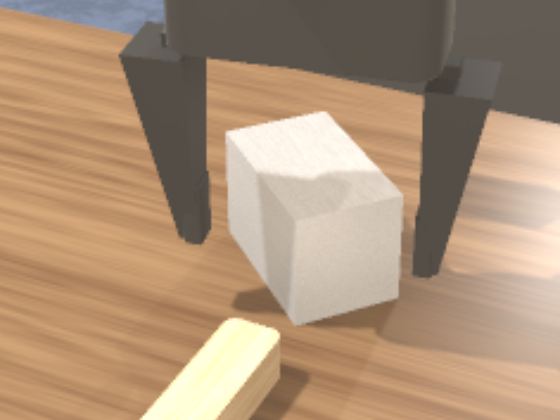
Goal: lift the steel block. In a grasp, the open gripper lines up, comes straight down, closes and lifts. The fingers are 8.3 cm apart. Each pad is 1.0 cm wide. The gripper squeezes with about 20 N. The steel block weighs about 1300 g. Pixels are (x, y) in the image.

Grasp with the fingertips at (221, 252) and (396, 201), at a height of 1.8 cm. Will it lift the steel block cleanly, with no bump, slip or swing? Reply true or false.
true
